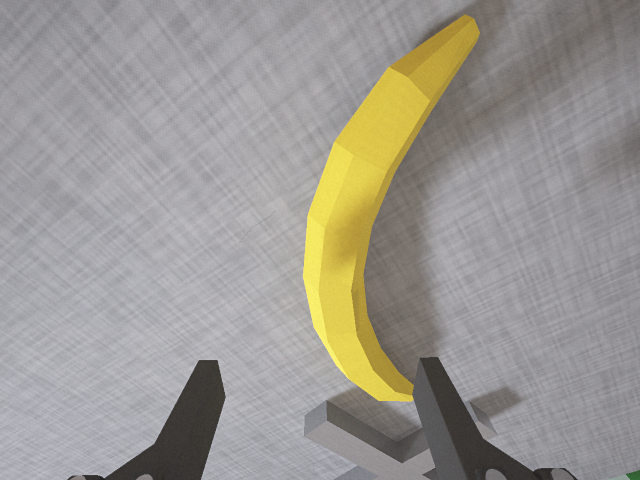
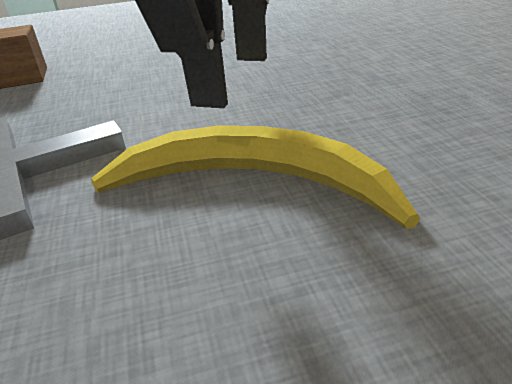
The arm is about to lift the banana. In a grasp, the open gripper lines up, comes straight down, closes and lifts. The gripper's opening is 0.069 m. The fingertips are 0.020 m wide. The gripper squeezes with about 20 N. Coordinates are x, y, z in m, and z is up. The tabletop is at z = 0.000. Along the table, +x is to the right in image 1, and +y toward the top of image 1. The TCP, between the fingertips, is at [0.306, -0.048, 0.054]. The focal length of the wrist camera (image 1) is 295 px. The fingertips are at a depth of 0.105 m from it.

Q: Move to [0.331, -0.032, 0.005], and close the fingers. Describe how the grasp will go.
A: It's held firmly, and lifts cleanly.

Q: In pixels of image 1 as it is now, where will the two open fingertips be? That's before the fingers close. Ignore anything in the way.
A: [298, 268] and [440, 267]

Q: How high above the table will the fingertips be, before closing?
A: 0.005 m

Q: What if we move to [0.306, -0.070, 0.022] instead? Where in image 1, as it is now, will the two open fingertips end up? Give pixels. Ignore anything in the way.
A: [247, 354] and [389, 352]

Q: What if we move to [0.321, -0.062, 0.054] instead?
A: [267, 405] and [449, 403]

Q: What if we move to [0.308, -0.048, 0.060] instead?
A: [222, 395] and [426, 392]

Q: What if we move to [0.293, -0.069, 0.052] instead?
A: [199, 413] and [374, 411]
